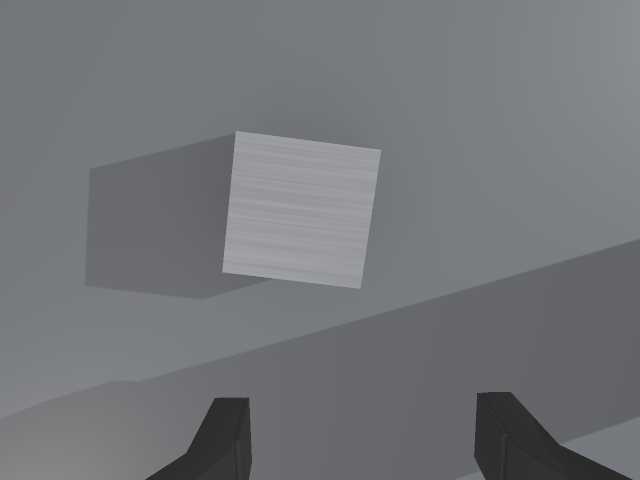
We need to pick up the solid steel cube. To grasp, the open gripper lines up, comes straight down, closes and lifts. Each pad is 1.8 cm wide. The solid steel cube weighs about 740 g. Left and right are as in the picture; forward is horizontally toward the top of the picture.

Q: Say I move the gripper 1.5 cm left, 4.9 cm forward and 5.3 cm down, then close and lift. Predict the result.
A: It's held firmly, and lifts cleanly.

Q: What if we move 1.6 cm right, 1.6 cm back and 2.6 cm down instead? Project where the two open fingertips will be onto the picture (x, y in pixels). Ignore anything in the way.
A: (312, 431) and (499, 427)

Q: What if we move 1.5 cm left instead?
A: (193, 430) and (419, 425)

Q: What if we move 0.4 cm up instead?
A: (249, 438) and (480, 433)

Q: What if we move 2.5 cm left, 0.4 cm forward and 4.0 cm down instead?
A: (187, 353) and (364, 350)

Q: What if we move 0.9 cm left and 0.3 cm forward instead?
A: (213, 418) and (439, 414)

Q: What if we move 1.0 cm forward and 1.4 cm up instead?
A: (243, 425) and (496, 419)

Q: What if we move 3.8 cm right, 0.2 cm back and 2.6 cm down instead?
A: (385, 386) and (574, 383)
